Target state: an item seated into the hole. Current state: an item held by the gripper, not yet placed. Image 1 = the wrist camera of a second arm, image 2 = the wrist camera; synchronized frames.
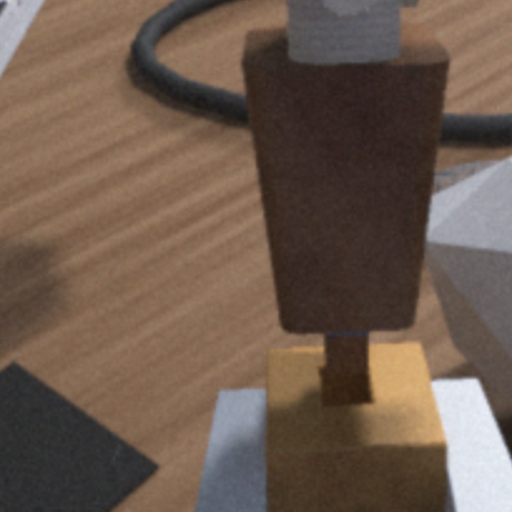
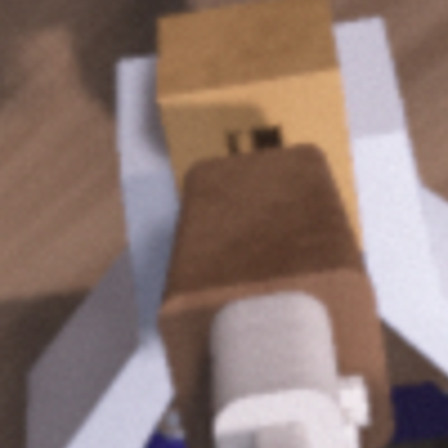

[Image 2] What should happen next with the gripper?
It's lined up and straight, so guide it straight in.
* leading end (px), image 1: [345, 357]
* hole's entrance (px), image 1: [345, 384]
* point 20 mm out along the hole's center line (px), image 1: [340, 173]
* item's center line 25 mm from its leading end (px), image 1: [341, 76]
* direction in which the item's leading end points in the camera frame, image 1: [0.04, 0.89, 0.45]
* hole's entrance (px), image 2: [258, 166]
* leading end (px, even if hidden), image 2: [260, 182]
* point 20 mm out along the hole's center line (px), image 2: [268, 297]
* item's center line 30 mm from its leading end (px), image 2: [280, 398]
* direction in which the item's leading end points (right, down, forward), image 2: [-0.02, -0.63, 0.78]
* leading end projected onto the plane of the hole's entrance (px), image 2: [259, 165]
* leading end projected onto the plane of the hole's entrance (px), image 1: [345, 384]

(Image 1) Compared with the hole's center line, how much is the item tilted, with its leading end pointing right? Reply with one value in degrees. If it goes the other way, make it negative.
-0.4
